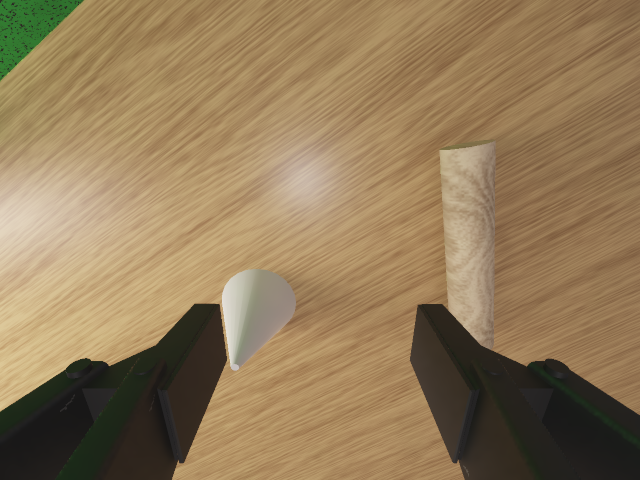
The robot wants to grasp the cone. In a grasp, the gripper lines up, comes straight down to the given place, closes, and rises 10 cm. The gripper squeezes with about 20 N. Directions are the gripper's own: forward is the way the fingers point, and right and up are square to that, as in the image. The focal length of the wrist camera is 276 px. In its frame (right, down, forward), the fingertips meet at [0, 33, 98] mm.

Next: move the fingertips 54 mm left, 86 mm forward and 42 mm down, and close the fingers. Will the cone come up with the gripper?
No

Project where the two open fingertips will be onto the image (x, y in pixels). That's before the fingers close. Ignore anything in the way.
[193, 302] and [289, 302]

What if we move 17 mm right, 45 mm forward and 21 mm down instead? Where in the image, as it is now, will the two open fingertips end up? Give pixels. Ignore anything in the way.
[288, 310] and [413, 310]

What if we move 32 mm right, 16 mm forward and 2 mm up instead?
[314, 303] and [479, 304]

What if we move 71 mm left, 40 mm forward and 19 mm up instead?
[93, 242] and [237, 243]

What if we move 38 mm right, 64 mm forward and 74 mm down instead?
[325, 362] and [426, 362]
